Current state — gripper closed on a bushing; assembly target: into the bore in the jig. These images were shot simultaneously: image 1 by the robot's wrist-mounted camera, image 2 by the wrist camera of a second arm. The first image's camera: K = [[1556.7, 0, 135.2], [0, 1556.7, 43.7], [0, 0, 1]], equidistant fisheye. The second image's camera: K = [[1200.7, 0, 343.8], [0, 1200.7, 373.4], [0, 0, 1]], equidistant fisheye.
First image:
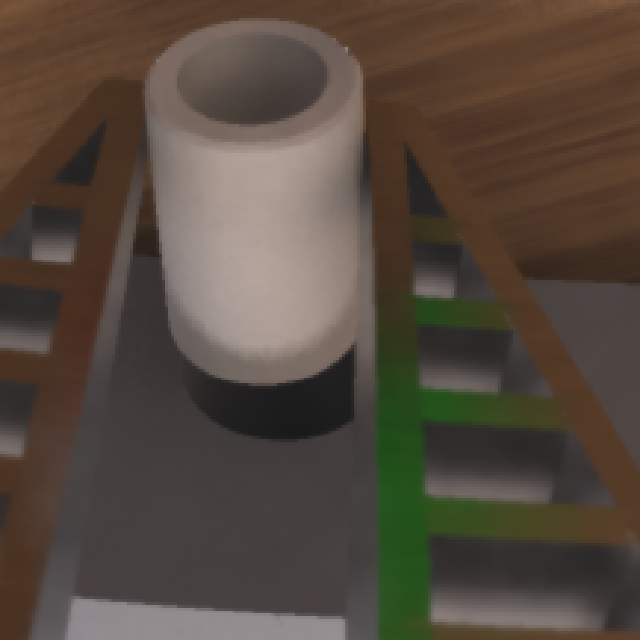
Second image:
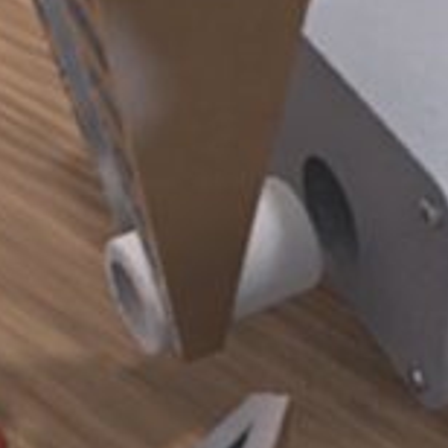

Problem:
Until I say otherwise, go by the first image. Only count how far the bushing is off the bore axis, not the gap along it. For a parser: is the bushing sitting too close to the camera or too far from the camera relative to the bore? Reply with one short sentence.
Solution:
It is too close to the camera.
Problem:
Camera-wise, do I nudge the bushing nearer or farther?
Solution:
farther
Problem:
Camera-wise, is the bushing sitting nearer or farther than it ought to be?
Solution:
nearer
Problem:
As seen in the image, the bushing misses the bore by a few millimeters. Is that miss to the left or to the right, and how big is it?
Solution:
To the left, 1.7 mm
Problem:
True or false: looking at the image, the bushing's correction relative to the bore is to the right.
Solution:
True
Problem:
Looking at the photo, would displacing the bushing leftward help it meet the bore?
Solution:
No
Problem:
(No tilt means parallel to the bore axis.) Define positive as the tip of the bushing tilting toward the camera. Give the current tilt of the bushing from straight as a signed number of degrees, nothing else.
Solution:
-2
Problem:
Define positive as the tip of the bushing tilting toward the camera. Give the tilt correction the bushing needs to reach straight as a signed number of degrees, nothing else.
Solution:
2
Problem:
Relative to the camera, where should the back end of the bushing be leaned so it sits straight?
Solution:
Away from the camera
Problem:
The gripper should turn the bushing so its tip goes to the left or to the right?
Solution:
So the tip goes to the left.
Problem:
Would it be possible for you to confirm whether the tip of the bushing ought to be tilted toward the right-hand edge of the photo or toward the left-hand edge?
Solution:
It ought to be tilted toward the left-hand edge.
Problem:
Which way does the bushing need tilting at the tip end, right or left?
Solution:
Left
